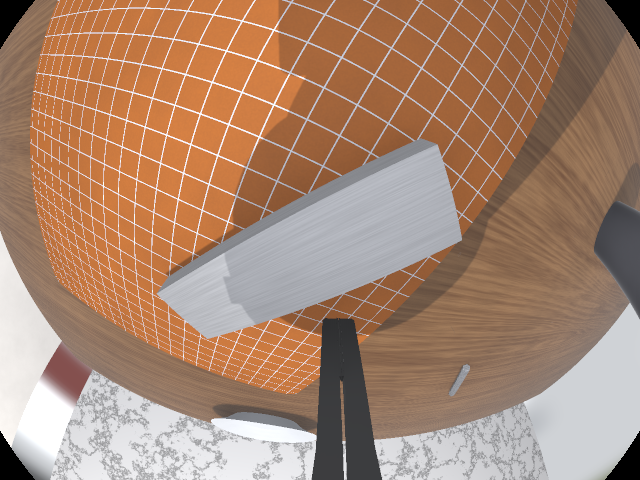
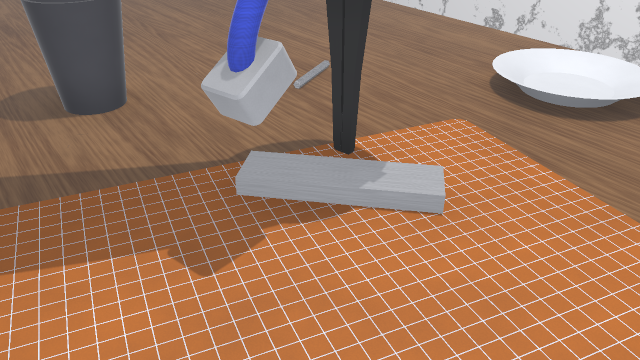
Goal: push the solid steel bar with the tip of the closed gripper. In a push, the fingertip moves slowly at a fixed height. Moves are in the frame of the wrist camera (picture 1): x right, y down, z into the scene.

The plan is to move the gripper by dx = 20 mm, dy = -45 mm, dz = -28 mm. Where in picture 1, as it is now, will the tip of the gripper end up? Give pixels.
(401, 220)

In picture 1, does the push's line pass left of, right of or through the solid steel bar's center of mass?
Right of it

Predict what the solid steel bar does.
It slides, and turns counterclockwise by about 15° (seen from above).
